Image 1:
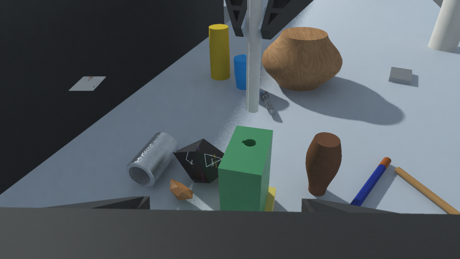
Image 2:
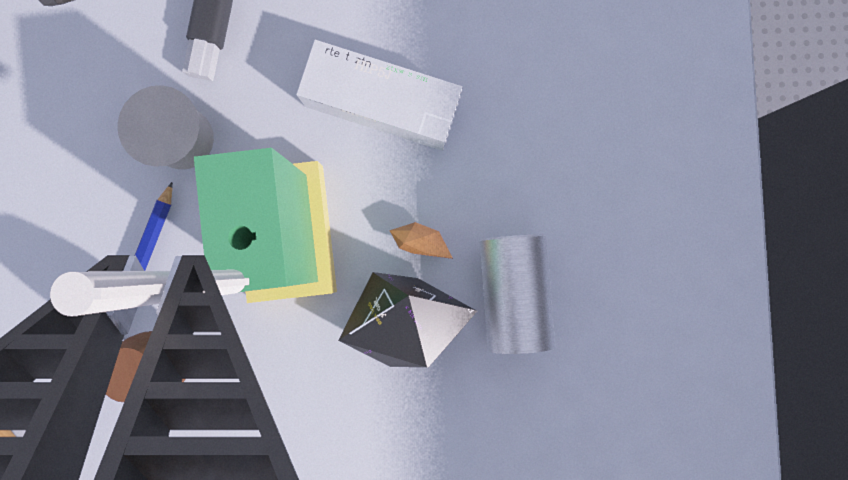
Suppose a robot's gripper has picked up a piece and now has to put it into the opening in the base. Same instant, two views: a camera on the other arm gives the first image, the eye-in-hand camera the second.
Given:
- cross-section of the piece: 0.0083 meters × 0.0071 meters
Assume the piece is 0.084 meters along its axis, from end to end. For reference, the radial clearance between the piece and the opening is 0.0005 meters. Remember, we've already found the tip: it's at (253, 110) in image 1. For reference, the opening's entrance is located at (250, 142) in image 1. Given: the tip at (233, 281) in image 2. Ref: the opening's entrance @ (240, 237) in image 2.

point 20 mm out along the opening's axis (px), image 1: (250, 116)
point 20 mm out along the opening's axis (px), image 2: (220, 234)
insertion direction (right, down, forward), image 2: [0.00, 0.04, 1.00]
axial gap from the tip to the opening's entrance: 16 mm
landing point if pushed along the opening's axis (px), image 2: (248, 280)
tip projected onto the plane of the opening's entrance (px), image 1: (252, 130)
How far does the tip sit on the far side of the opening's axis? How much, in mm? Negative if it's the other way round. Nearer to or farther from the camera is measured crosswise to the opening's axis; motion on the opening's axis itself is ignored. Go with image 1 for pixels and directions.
14
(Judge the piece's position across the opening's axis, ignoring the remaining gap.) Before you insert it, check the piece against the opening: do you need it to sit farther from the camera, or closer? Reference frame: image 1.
Closer
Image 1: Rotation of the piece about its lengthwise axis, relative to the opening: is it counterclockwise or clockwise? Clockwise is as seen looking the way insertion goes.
clockwise
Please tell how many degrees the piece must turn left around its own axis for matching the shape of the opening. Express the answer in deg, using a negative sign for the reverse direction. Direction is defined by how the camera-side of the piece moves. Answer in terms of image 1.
-7
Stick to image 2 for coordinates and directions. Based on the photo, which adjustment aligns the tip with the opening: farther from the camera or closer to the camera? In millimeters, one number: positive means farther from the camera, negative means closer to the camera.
3
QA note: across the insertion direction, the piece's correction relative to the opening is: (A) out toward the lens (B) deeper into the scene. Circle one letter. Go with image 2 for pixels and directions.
B
